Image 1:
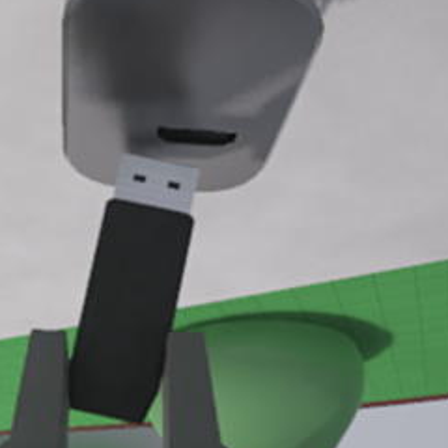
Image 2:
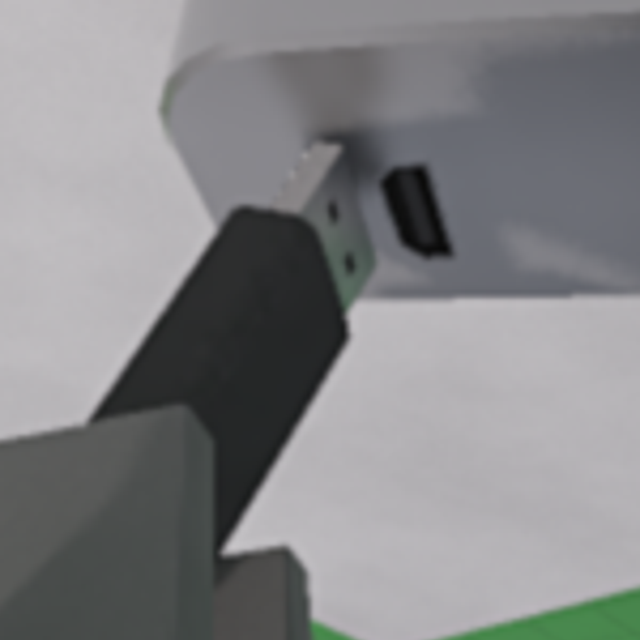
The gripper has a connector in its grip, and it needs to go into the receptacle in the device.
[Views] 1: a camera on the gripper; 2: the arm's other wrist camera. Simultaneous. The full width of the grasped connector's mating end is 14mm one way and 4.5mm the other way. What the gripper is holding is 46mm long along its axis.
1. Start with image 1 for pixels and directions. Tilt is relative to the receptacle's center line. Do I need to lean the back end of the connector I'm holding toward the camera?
Yes.
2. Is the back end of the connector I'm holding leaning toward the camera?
No.
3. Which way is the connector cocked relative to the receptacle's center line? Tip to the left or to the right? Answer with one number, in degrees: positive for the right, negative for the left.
+12
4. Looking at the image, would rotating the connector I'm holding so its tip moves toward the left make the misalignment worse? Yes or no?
No
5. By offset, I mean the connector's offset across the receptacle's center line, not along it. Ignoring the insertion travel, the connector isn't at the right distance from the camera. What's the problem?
It's too far from the camera.
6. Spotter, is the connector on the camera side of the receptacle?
No
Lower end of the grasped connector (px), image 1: [161, 163]
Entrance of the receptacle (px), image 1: [196, 137]
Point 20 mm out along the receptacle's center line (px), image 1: [198, 237]
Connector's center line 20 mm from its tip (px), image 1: [138, 269]
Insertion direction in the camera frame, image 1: [0.02, -0.93, 0.37]
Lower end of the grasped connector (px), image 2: [339, 201]
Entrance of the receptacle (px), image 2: [415, 213]
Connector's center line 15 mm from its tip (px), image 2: [261, 323]
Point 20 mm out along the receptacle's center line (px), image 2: [391, 407]
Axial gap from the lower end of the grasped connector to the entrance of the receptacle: 2.5 mm
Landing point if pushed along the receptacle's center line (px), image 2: [343, 178]
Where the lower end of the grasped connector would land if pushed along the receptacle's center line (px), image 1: [161, 151]
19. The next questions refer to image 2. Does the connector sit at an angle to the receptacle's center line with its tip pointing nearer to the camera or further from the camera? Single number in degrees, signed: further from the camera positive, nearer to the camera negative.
+5
